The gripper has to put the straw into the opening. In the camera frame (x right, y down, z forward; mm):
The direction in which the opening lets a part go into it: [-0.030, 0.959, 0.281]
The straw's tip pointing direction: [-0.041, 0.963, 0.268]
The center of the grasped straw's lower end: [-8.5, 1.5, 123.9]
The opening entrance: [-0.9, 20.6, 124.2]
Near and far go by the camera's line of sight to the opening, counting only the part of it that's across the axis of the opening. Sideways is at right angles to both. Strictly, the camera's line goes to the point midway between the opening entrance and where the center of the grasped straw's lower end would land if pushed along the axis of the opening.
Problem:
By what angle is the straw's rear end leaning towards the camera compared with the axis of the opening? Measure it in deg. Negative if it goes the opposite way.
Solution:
-1
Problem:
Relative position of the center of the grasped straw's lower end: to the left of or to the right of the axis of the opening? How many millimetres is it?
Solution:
8 mm left
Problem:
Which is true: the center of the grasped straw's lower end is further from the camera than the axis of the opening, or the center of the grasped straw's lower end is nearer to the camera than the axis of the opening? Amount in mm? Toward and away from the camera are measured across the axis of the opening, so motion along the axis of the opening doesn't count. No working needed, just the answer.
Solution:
5 mm further
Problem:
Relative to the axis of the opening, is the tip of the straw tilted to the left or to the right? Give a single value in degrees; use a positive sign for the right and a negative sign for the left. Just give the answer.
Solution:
-1
